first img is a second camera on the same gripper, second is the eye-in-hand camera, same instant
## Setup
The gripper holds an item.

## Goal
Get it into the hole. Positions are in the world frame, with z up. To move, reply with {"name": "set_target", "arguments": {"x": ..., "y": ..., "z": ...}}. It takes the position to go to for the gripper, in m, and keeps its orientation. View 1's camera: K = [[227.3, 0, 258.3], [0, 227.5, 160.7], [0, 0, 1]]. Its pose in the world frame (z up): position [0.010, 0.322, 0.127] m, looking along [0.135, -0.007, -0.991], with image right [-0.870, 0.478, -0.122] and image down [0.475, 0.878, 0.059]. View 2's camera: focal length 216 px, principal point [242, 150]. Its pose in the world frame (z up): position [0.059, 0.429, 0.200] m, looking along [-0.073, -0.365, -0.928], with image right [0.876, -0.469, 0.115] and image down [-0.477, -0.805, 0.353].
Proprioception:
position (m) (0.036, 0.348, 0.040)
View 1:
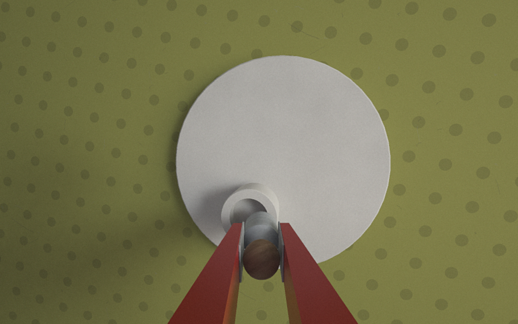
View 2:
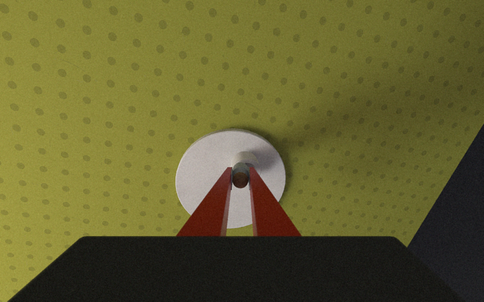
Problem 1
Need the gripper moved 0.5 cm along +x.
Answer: {"name": "set_target", "arguments": {"x": 0.041, "y": 0.348, "z": 0.040}}
